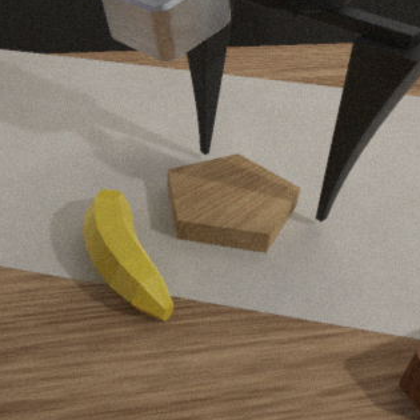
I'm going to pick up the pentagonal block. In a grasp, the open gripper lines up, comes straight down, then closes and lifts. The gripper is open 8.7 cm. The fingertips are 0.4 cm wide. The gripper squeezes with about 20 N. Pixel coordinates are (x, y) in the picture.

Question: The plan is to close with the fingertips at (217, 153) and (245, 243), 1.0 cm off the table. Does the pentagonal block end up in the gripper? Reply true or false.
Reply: true
